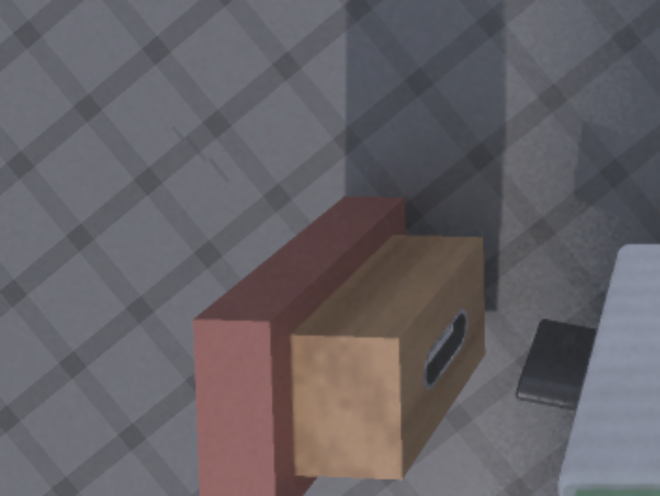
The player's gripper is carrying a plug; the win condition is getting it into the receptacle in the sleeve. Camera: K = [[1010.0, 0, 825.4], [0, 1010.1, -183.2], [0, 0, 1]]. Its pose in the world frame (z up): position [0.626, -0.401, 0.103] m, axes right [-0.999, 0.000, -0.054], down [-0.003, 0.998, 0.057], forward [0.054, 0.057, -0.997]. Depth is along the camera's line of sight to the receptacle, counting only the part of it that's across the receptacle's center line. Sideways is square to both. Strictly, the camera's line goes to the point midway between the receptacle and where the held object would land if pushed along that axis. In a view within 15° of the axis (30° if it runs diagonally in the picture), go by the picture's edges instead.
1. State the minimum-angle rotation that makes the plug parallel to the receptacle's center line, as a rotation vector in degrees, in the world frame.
[0, 6, 13]
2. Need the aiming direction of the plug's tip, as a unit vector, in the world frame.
[0.97, -0.23, 0.10]
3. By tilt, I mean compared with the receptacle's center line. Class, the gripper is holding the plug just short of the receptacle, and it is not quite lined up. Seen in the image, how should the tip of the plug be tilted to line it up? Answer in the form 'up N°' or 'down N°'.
down 8°
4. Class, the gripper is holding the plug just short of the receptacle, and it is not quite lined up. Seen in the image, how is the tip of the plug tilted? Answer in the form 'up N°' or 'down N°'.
up 8°
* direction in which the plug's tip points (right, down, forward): [-0.97, -0.23, -0.06]
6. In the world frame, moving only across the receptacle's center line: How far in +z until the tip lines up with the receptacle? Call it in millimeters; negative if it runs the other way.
-0.4
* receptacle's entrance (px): (446, 347)
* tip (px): (528, 357)
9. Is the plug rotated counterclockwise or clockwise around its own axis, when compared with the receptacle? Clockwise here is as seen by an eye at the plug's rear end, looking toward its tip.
counterclockwise
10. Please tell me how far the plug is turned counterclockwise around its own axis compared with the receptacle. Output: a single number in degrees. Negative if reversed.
16
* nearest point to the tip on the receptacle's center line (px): (529, 350)
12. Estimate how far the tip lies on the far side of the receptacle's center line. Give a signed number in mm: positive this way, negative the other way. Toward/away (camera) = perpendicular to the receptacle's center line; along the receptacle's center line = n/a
-0.1
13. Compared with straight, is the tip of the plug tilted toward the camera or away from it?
The tip is tilted 12° toward the camera.
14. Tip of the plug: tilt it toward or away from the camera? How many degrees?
Away, 12°
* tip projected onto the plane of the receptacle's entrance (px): (444, 354)
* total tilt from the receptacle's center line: 15 degrees
